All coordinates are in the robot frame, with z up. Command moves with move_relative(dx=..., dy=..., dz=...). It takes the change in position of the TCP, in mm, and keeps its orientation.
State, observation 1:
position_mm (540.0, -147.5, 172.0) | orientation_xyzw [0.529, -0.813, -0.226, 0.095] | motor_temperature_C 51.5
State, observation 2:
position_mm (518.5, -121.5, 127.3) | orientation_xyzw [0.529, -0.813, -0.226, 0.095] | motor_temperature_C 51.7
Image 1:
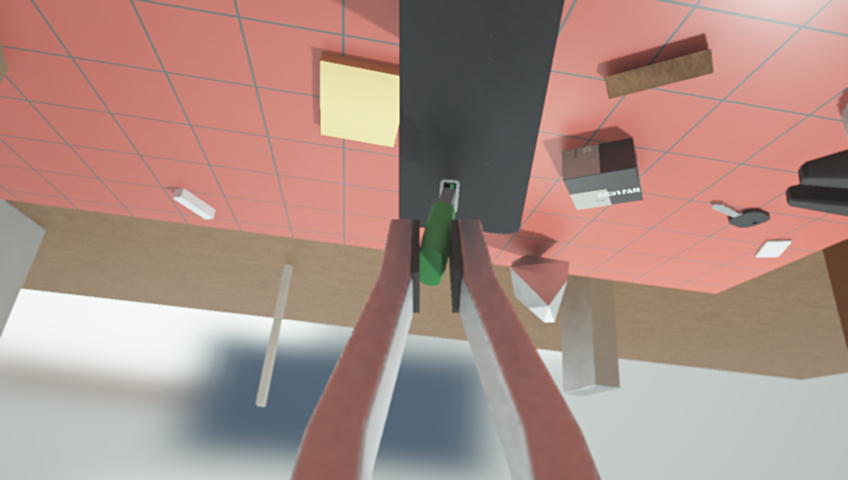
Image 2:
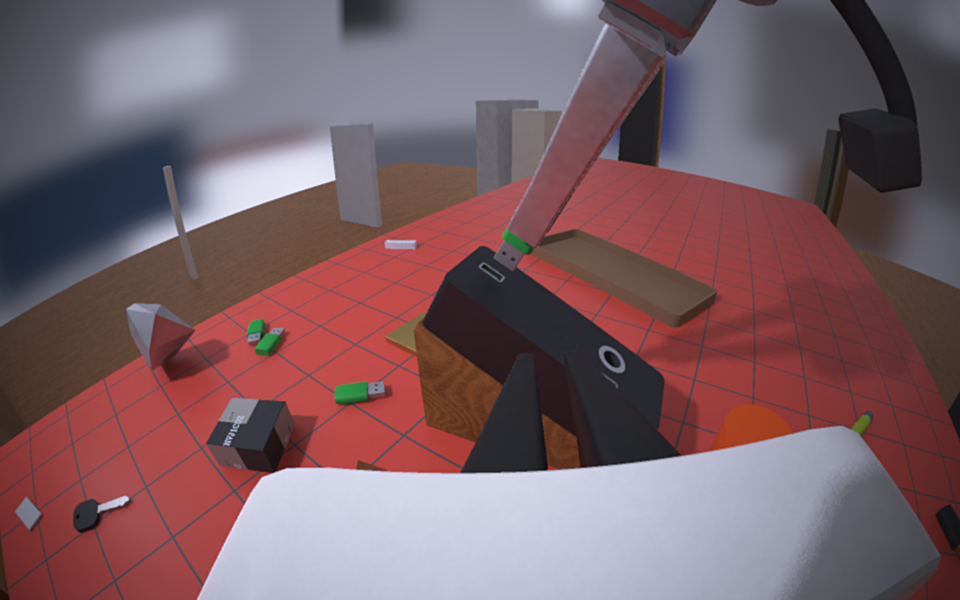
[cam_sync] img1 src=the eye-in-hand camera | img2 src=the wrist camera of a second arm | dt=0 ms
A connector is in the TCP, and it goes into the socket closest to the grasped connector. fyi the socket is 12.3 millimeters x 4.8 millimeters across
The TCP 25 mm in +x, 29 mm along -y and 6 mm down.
move_relative(dx=25.0, dy=-29.0, dz=-6.0)
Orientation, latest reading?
[0.529, -0.813, -0.226, 0.095]
